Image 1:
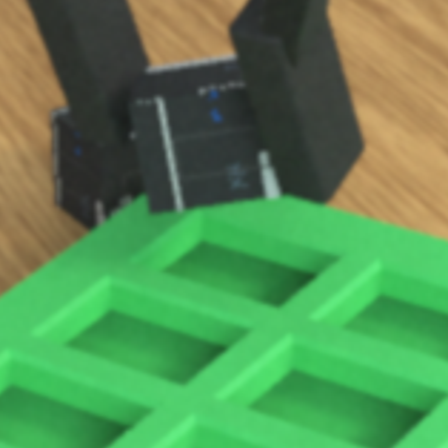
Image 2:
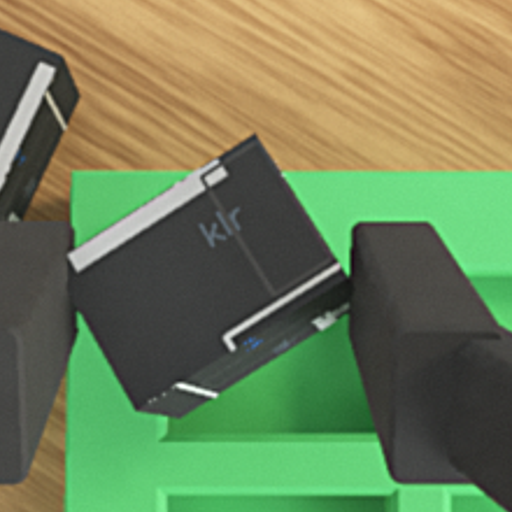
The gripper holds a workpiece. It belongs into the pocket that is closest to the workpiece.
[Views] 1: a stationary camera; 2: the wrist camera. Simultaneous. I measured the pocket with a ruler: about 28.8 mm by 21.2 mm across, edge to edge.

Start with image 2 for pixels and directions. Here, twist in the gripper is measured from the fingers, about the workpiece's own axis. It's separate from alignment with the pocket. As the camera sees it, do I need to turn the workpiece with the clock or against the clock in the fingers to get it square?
with
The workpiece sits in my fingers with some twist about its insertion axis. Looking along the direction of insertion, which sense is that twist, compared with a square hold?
Counterclockwise
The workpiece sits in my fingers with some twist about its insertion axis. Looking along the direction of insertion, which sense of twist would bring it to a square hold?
Clockwise
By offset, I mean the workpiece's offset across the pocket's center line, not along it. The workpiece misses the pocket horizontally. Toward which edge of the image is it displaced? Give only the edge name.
left
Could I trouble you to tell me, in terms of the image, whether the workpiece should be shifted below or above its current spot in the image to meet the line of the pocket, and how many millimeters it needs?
Below, 6 mm
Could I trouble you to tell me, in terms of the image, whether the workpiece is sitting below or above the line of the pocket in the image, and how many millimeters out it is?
Above, 6 mm
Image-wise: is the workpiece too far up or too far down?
Too far up
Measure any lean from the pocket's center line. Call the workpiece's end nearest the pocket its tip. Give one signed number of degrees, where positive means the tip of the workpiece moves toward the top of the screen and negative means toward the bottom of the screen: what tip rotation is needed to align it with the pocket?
2
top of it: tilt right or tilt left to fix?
right
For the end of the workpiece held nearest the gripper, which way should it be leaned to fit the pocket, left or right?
right
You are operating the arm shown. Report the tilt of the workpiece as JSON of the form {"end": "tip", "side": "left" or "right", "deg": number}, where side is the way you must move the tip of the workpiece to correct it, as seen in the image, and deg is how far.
{"end": "tip", "side": "left", "deg": 11}
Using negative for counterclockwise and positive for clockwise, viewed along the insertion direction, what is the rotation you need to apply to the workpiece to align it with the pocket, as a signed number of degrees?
+31°
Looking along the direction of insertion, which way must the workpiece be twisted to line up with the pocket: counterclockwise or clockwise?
clockwise
